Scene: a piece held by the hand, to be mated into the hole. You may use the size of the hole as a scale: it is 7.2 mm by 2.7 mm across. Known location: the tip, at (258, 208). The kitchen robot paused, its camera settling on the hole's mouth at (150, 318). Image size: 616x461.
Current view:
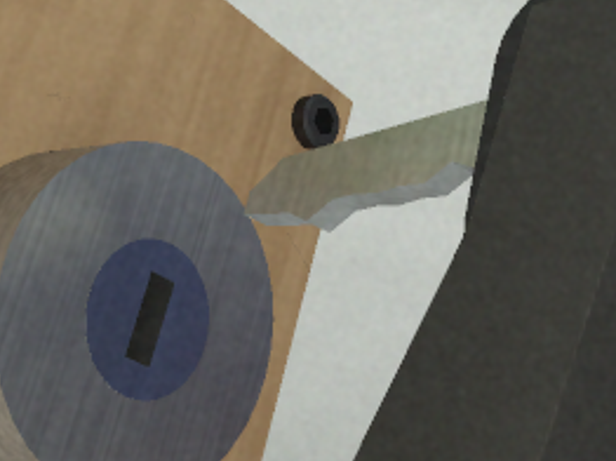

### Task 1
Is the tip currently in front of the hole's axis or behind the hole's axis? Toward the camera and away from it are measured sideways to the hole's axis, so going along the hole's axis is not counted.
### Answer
behind
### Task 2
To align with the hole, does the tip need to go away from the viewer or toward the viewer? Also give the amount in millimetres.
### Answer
3.8 mm toward
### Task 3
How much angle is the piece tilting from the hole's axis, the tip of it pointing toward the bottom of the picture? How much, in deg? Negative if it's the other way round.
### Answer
6
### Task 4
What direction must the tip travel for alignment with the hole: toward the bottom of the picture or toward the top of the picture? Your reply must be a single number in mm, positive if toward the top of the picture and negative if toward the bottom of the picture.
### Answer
-8.0
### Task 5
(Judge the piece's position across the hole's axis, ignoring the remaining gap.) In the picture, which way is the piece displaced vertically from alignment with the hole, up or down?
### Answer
Up
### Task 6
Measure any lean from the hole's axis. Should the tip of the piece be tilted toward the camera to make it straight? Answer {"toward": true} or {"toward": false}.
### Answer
{"toward": true}
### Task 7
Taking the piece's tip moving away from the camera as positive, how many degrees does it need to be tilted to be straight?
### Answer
-10°
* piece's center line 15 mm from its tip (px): (392, 172)
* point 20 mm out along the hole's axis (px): (362, 300)
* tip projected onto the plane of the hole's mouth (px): (179, 217)
